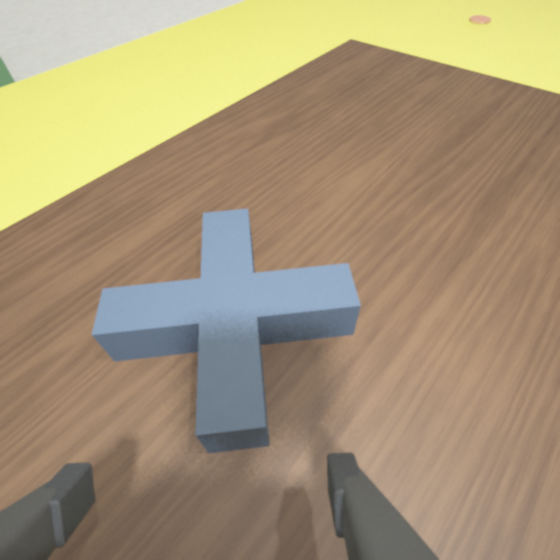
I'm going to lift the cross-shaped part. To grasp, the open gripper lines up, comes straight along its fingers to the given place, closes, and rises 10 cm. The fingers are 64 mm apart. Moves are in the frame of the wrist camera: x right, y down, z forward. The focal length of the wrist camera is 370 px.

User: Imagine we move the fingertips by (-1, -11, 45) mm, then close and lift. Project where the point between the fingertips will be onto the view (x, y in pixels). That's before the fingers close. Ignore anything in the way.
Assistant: (230, 388)

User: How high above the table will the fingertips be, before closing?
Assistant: 14 mm

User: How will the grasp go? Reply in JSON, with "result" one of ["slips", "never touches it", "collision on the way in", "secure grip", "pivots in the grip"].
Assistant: {"result": "secure grip"}

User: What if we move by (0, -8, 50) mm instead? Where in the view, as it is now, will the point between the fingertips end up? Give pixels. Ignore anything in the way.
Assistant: (233, 394)

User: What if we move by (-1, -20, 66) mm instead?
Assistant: (234, 356)

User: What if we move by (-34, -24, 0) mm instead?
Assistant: (86, 390)

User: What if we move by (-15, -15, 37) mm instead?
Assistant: (187, 384)

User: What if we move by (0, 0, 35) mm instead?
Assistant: (227, 426)
